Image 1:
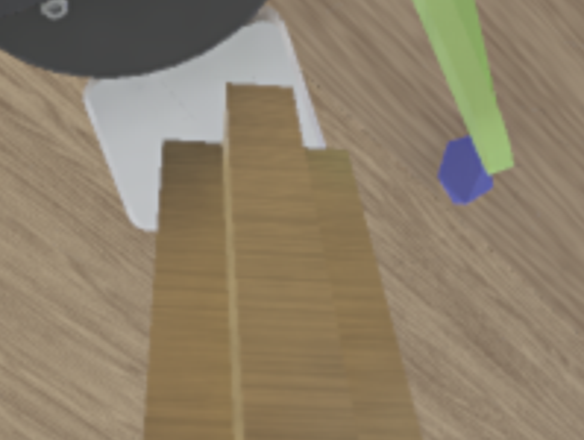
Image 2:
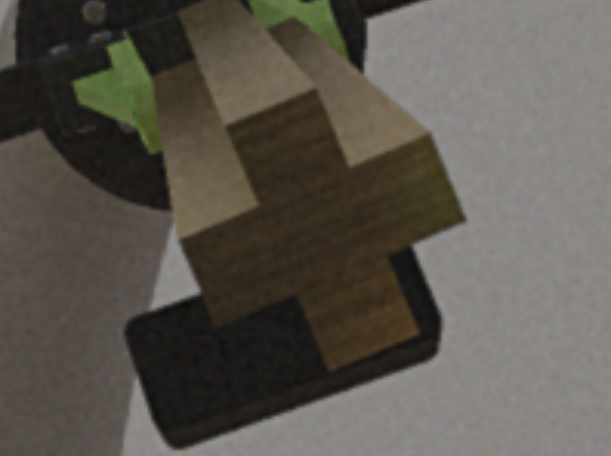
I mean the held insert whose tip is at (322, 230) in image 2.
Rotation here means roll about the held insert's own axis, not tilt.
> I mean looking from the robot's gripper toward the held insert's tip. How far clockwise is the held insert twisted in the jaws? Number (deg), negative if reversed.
5
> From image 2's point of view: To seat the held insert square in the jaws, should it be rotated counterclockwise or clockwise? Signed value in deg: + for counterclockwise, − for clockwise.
-5
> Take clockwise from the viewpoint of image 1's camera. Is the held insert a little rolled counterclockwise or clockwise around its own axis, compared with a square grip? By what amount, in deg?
clockwise, 5°
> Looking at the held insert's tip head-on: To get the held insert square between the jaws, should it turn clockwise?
yes
